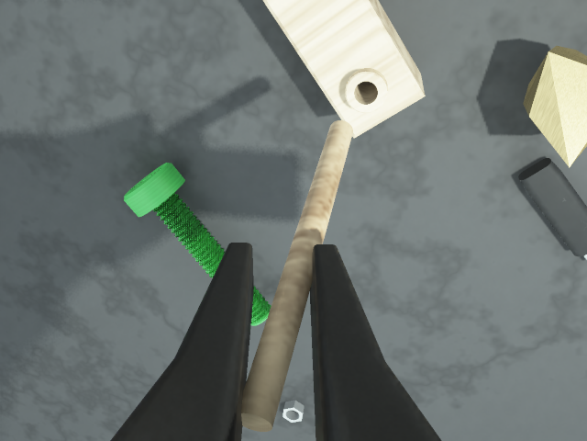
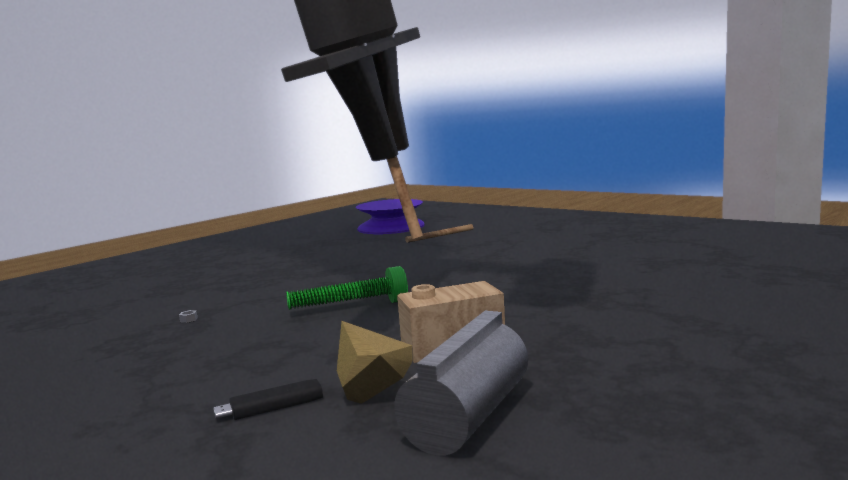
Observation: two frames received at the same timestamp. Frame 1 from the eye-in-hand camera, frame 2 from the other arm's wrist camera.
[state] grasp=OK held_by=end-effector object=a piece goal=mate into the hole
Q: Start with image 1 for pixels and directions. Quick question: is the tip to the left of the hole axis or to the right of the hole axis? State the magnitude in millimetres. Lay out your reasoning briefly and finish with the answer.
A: Tip at [341, 130], hole at [365, 93]
Gap along the axis ≈ 25.0 mm
Pushed straight in, it lands at [349, 101]
Its miss has a component of 14.4 px to the left
Scale that way ≈ 3.55 px/mm
Offset = 14.4 / 3.55 = 4.1 mm
=> 4.1 mm left
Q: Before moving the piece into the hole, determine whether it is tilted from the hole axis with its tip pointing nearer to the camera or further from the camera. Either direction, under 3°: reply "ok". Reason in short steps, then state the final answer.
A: Tip at [341, 130]
50 mm back along its center line: [292, 294]
If it were straight, that would be at [313, 233]
The difference has a component of 71.1 px further from the camera
At about 4.92 px/mm, that's 71.1 / 4.92 = 14.5 mm
Its rear end leans asin(14.5 / 50) = 17° that way, so its tip points nearer to the camera
=> Nearer
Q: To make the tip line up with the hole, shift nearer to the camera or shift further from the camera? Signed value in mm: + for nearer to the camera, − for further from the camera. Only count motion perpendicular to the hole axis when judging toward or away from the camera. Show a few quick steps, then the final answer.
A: Image 1: tip at [341, 130], hole at [365, 93]
Image 2: tip at [417, 237], hole at [423, 287]
Let g be the gap along the axis, d the offset away from image 1's camera, and s the offset to the right in image 1
s ≈ -4.0 mm
In image 1 it looks 9.5 mm out along the axis: 0.26 g + 0.96 d + 0.05 s = 9.5
In image 2 it looks 25.4 mm out along the axis: 0.96 g + 0.14 d - 0.24 s = 25.4
Solving: g = 25.0 mm, d = 3.3 mm
=> 3.3
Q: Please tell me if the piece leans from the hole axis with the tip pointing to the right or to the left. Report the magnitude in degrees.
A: 2° right
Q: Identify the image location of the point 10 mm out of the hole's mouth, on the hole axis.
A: [364, 103]
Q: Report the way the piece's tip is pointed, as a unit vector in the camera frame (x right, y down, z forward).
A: [0.24, -0.70, 0.68]
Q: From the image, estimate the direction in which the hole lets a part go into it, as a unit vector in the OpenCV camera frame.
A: [0.17, -0.48, 0.86]
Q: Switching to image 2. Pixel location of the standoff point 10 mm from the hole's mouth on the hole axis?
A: [421, 268]
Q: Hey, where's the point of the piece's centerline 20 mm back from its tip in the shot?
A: [405, 199]
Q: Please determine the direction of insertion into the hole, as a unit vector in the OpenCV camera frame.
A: [0.07, 0.98, 0.21]
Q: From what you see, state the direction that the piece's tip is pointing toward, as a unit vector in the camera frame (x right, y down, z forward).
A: [0.31, 0.95, 0.04]
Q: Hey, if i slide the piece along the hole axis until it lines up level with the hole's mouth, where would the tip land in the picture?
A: [421, 284]
